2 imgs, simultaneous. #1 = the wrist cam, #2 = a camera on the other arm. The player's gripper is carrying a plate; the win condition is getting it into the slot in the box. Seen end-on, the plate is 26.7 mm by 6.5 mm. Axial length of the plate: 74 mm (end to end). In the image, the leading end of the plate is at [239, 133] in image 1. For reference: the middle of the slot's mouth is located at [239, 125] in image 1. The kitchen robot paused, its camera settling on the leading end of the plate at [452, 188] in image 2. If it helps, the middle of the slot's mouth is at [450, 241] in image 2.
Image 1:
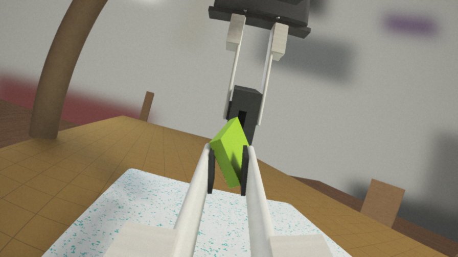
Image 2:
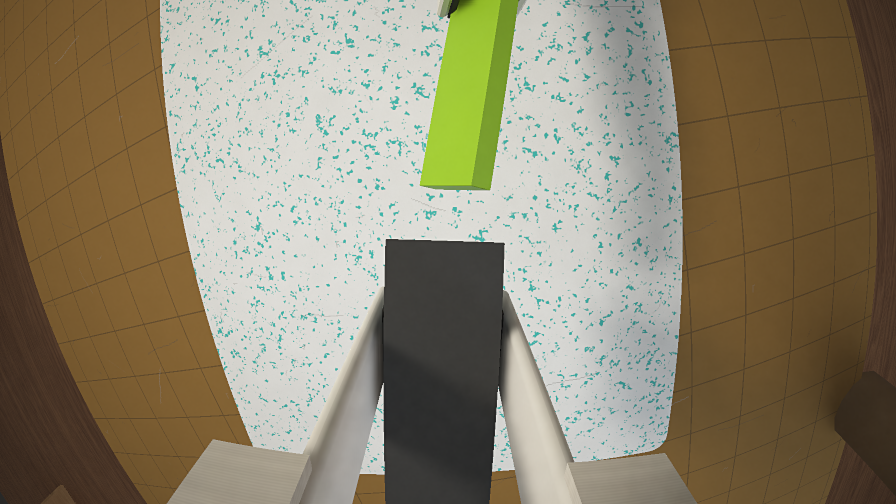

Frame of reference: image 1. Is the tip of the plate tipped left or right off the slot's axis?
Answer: right
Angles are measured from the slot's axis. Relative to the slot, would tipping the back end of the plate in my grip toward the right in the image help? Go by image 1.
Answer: Yes
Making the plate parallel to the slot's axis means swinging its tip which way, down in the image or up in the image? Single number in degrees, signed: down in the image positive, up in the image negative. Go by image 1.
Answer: -3
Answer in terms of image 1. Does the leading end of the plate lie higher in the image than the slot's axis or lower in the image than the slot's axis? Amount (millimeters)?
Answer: lower, 2.5 mm
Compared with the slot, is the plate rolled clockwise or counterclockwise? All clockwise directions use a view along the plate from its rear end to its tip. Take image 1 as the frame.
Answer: counterclockwise
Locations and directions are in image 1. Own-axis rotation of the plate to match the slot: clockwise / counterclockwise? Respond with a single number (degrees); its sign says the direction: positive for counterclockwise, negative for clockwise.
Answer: -34
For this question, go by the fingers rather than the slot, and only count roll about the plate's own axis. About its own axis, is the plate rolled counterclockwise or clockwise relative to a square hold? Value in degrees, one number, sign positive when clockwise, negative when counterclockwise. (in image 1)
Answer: -26
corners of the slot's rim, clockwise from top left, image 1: [239, 110], [246, 111], [240, 140], [233, 139]
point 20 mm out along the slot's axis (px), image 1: [240, 131]
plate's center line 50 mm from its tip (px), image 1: [231, 150]
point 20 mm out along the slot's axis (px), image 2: [453, 170]
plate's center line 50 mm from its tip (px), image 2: [478, 31]
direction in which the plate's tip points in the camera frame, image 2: [-0.16, 0.99, 0.04]
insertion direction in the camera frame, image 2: [-0.03, 1.00, 0.02]
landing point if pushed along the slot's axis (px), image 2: [450, 241]
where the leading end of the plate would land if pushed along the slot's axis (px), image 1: [239, 128]
